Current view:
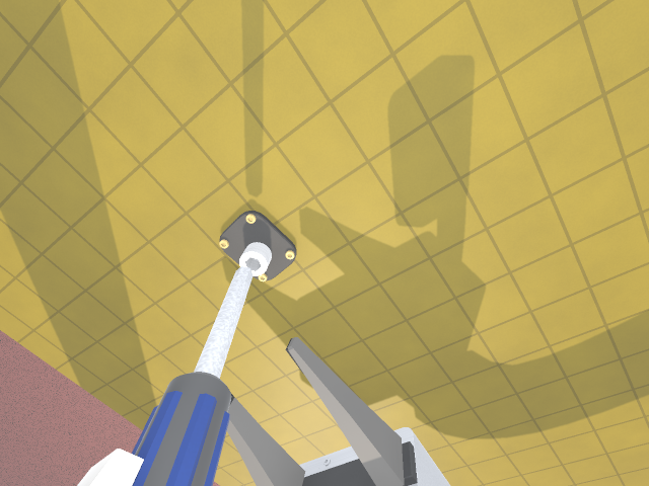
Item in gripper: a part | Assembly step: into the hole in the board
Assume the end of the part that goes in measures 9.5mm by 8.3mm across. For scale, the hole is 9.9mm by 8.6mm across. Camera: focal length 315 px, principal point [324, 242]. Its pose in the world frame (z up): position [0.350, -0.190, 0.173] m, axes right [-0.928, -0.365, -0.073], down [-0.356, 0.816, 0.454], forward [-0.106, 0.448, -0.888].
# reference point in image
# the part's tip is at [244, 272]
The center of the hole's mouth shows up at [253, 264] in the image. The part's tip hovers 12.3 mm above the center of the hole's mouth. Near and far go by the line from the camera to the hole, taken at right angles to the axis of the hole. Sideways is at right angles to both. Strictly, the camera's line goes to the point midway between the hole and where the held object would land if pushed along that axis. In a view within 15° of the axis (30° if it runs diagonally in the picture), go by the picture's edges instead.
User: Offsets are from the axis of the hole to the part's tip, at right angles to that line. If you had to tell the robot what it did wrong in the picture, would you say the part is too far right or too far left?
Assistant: I'd say it's too far left.

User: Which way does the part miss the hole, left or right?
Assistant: left

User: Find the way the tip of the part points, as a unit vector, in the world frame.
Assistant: [0.09, 0.00, -1.00]

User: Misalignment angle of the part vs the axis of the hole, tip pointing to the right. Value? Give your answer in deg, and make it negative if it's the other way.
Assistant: -5

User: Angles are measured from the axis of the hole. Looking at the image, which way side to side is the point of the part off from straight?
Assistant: Left

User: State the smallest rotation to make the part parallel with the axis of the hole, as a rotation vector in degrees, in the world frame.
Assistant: [0, 5, 0]

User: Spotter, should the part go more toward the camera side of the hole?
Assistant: No
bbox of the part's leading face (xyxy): [237, 266, 251, 278]
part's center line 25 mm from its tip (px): [234, 301]
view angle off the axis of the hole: 35 deg
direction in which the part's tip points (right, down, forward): [-0.01, -0.48, 0.87]
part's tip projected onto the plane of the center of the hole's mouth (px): [251, 261]
